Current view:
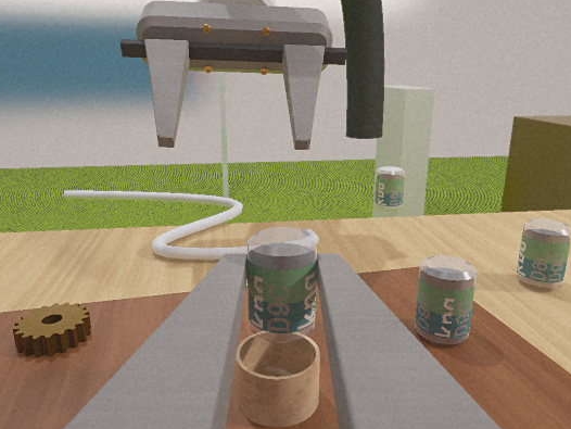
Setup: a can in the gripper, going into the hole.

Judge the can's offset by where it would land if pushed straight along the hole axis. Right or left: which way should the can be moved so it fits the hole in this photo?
left
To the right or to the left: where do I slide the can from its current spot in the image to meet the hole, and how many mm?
To the left, 1.3 mm
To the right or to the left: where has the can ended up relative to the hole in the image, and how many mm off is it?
To the right, 1.3 mm
